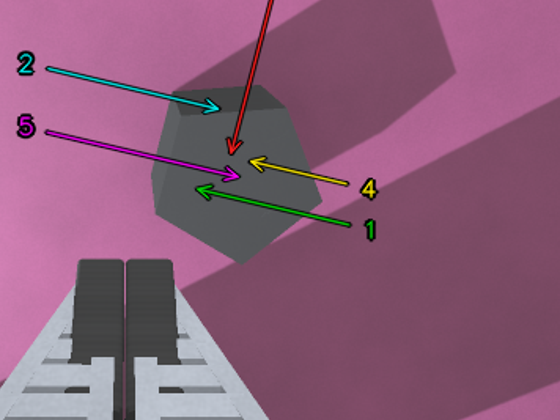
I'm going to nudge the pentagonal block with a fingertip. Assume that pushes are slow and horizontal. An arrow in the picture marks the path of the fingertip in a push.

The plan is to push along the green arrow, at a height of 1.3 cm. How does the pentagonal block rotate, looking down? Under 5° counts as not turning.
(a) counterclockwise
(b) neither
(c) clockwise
c
